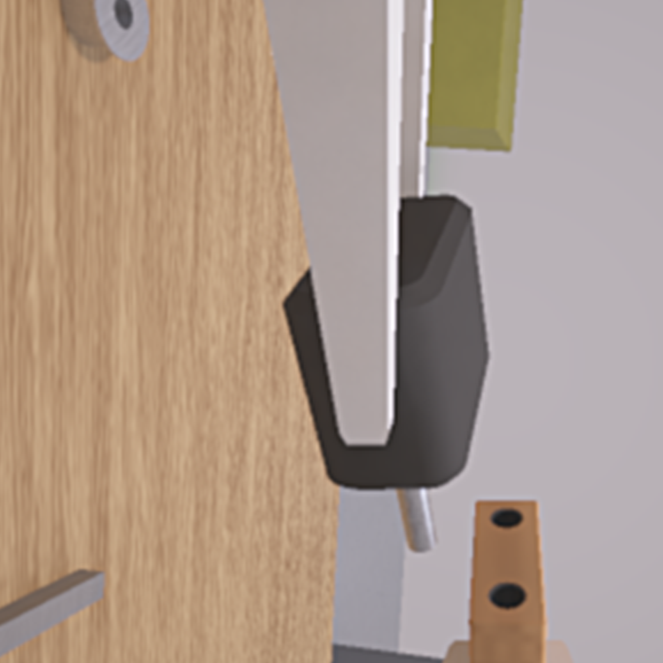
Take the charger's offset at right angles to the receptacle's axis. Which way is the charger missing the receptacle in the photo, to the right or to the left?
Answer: It's missing it to the left.
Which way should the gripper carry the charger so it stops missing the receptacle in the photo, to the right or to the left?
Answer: It should carry it to the right.
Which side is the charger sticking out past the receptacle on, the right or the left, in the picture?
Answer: left
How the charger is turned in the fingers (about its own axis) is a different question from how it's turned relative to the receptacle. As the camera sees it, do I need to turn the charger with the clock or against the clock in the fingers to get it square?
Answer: against
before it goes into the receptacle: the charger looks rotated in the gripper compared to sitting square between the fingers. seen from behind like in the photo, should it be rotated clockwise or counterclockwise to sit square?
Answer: counterclockwise
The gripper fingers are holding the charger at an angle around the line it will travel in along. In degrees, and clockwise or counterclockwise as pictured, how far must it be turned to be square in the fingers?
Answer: 9 degrees, counterclockwise
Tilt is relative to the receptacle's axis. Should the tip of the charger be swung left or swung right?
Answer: It should be swung left.
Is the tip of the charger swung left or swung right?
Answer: It's swung right.
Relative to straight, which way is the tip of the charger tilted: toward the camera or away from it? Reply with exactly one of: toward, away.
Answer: away
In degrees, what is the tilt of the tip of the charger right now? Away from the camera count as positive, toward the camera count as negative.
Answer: +4°
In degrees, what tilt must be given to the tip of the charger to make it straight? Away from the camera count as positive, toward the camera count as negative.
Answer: -4°
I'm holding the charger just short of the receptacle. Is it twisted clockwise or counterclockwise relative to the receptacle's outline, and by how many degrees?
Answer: Clockwise, 5 degrees.
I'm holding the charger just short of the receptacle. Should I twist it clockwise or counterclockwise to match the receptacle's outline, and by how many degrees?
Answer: Counterclockwise, 5 degrees.
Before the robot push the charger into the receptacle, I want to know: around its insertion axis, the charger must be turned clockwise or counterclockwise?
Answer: Counterclockwise
